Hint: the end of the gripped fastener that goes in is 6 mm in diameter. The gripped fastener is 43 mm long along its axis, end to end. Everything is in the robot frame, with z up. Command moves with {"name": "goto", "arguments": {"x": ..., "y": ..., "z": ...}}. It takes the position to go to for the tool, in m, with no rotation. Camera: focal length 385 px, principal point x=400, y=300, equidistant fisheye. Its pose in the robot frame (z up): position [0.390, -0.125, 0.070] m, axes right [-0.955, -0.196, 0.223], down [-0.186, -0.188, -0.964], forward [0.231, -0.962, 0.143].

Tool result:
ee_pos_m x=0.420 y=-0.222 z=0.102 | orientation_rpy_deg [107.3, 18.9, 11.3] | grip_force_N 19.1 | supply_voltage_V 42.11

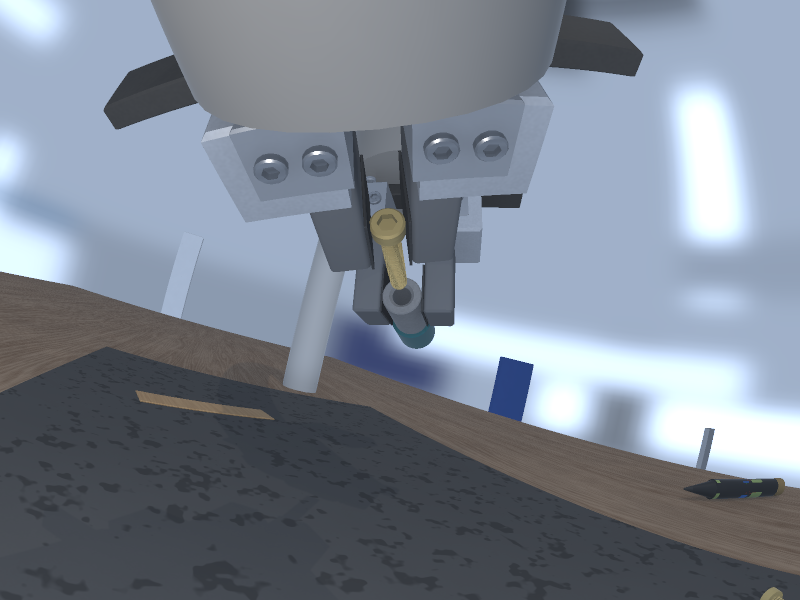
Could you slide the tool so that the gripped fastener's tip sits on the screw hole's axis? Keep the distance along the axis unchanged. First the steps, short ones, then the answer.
Now at x=0.420 y=-0.222 z=0.102
Move by x=0.000 y=0.000 z=-0.002
x: 0.420 + 0.000 = 0.420
y: -0.222 + 0.000 = -0.222
z: 0.102 - 0.002 = 0.100
Answer: {"name": "goto", "arguments": {"x": 0.420, "y": -0.222, "z": 0.100}}
